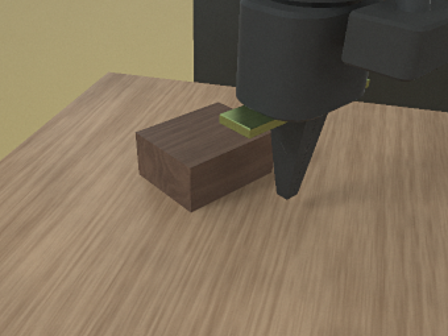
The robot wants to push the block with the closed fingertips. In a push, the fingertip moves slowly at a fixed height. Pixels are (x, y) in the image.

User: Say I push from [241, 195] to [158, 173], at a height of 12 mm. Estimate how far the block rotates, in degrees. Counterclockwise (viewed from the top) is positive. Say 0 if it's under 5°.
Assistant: -43
